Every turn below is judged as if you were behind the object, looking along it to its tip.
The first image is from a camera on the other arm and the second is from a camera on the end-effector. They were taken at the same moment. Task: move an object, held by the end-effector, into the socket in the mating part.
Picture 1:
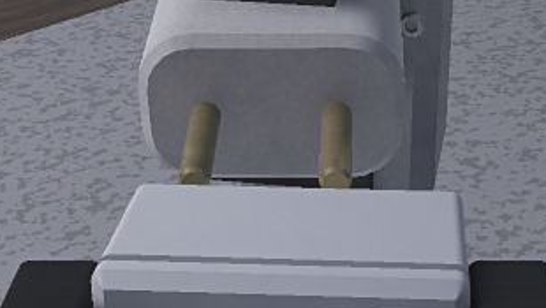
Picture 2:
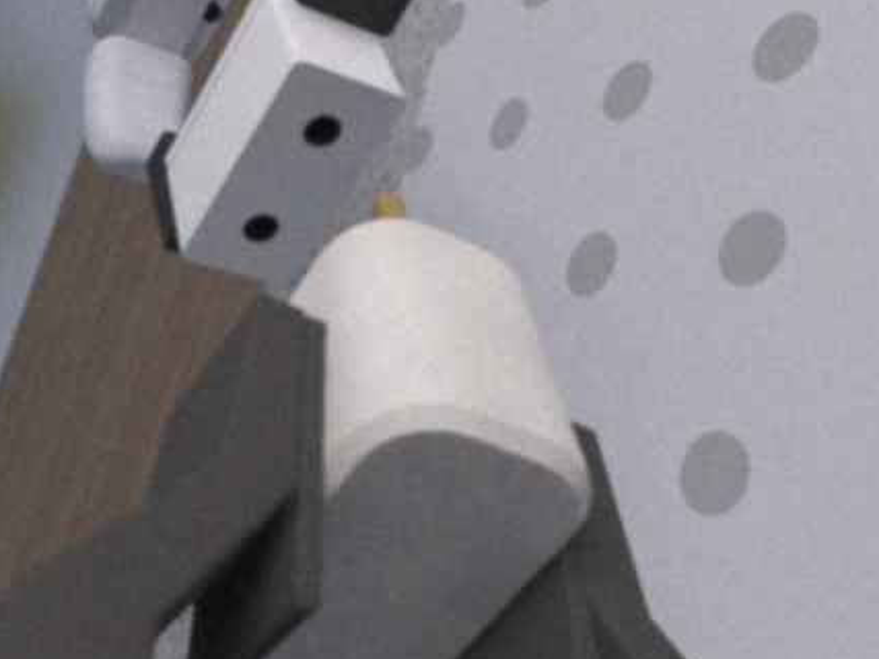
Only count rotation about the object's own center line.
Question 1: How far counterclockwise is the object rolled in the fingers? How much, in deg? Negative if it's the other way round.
0.0
